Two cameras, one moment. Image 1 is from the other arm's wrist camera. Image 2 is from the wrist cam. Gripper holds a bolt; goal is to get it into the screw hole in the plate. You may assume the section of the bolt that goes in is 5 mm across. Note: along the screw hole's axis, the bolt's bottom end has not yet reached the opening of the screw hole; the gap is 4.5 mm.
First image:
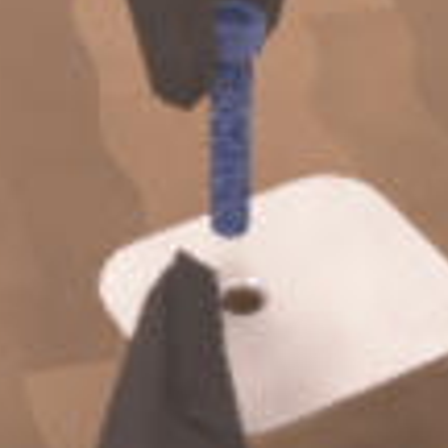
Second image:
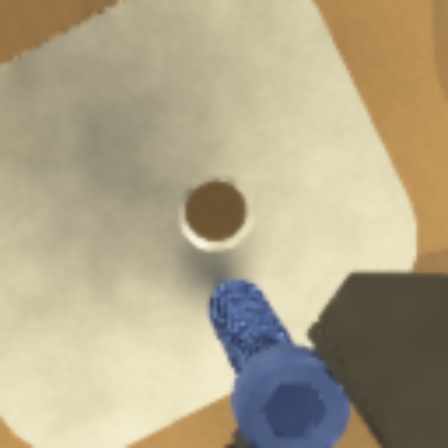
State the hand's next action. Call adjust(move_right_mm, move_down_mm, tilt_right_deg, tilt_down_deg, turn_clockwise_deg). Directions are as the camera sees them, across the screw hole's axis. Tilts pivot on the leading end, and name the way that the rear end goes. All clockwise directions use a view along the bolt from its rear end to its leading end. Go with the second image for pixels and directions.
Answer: adjust(-1.2, -7.1, 1, 0, 0)
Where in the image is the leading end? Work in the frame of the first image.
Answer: (229, 226)
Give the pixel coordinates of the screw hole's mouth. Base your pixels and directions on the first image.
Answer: (242, 295)
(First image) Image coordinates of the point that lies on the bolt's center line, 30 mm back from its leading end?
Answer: (230, 21)
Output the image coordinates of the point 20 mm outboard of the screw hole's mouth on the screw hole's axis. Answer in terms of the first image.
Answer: (239, 164)
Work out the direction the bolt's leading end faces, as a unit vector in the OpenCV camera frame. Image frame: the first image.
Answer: [0.03, 0.84, 0.55]
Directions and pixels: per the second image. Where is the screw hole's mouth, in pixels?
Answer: (216, 213)
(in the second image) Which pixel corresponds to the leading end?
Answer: (236, 308)
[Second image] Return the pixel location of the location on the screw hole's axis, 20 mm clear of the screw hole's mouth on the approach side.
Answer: (255, 263)
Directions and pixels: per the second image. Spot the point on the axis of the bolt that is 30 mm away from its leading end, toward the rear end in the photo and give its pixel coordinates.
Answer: (293, 408)
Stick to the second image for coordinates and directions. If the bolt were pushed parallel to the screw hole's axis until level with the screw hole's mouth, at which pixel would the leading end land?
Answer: (228, 296)
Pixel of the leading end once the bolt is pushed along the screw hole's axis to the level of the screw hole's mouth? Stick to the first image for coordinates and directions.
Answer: (230, 254)
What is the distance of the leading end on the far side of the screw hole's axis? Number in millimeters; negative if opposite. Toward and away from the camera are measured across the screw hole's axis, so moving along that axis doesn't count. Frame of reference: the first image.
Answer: 7.1
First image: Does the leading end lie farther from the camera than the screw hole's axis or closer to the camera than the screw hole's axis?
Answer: farther
